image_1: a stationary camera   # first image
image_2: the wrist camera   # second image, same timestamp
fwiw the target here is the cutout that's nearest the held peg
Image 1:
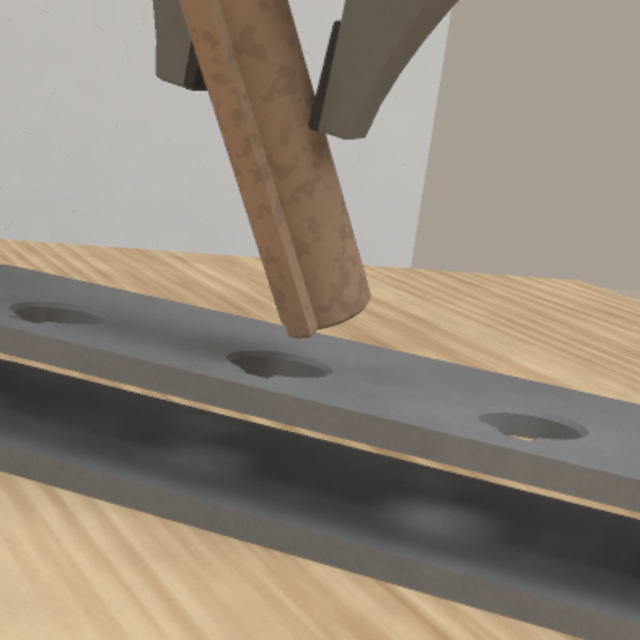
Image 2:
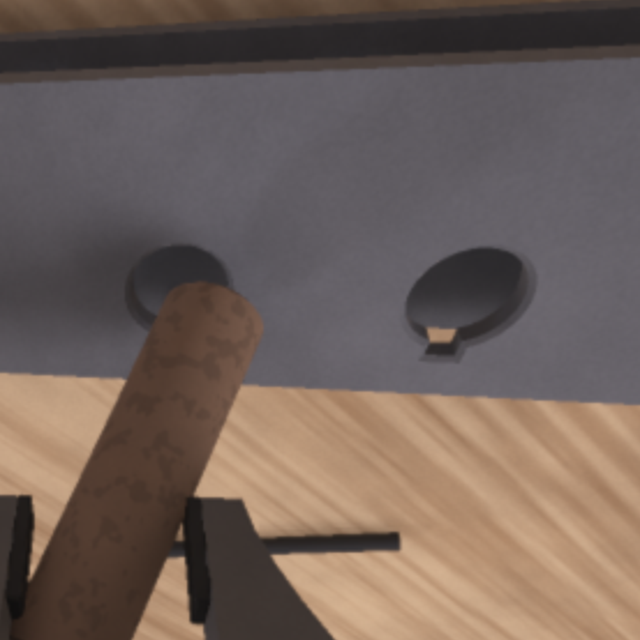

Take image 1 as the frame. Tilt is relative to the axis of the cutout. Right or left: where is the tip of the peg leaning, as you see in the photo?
right
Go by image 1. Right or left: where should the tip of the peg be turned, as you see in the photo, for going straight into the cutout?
left
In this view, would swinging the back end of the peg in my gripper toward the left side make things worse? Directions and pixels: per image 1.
Yes
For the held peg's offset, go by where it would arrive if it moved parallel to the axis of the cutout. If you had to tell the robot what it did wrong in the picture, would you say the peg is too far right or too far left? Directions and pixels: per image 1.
I'd say it's too far right.
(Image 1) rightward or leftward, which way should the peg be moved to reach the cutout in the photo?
leftward
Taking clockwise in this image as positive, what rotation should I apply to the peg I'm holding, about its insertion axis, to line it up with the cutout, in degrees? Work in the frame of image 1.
-2°
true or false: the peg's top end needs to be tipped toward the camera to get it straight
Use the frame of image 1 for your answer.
false
